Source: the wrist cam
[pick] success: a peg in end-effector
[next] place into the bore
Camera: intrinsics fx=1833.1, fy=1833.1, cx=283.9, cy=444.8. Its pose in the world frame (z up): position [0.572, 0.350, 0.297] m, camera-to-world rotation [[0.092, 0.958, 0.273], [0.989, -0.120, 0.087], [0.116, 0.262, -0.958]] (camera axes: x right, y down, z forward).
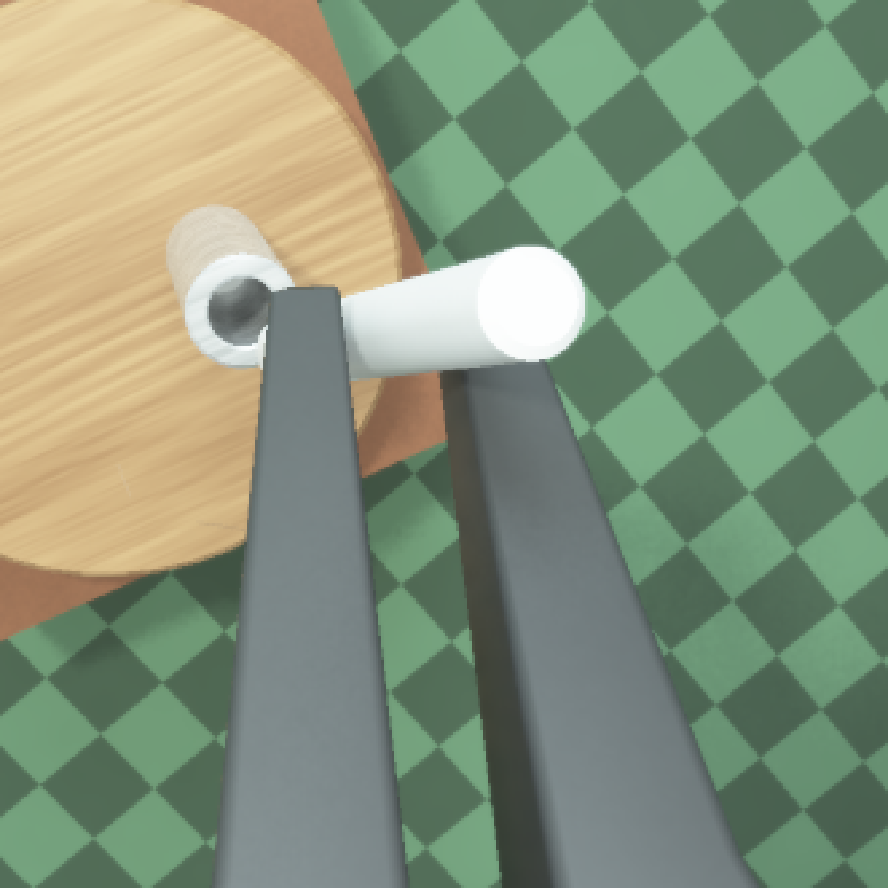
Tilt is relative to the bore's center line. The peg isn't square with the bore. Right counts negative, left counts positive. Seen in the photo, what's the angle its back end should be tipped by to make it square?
6°

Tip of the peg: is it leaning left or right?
Left.

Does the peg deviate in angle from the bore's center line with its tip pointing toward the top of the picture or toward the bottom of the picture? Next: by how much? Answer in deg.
15° down

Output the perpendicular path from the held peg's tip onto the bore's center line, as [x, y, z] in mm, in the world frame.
[-0.1, -2.4, 0.0]

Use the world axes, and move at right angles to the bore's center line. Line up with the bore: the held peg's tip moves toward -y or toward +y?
-y

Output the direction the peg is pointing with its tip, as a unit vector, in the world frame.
[0.24, -0.13, -0.96]

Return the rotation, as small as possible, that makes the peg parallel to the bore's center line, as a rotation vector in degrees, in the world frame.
[8, 14, 0]
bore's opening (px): [243, 312]
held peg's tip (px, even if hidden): [290, 351]
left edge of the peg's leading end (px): [263, 351]
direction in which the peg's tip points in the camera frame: [-0.22, -0.01, 0.98]

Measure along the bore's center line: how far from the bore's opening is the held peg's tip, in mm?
Unclear from nearly end-on: probably 2 to 21 mm. A side view would settle it.
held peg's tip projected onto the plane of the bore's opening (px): [267, 311]
